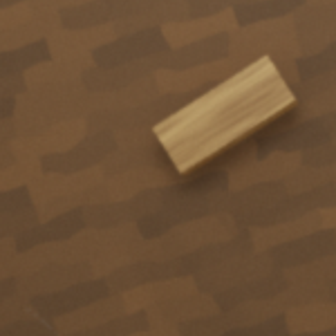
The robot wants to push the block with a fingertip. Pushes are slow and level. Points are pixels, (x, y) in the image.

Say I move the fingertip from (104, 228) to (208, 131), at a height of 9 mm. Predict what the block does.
It slides along with almost no turn.
